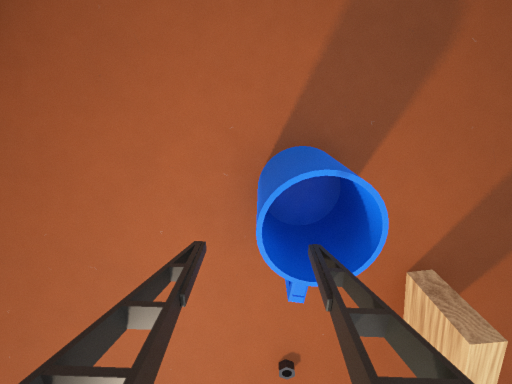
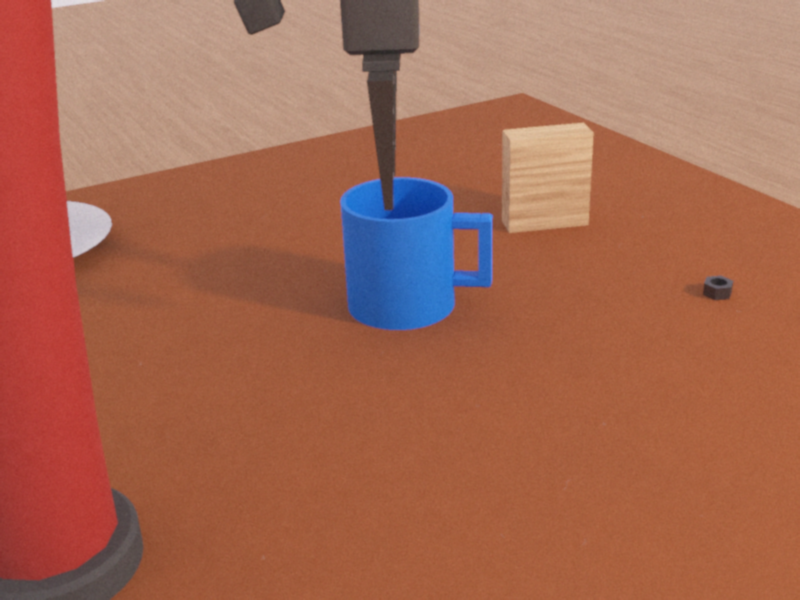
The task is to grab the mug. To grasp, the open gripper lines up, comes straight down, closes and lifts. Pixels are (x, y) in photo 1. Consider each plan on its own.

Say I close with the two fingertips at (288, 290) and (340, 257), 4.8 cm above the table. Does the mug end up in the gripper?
No.

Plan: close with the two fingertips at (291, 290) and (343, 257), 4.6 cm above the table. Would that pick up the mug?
No

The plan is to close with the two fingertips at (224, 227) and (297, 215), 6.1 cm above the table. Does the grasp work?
Yes
